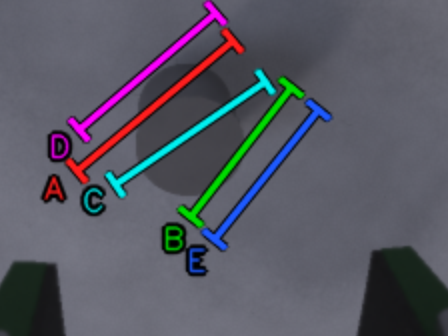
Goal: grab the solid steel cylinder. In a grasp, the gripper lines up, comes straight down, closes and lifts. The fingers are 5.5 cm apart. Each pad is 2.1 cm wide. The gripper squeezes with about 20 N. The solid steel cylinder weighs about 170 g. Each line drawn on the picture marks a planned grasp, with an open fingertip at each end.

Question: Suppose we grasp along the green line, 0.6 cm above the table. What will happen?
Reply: It slips out as the fingers close.
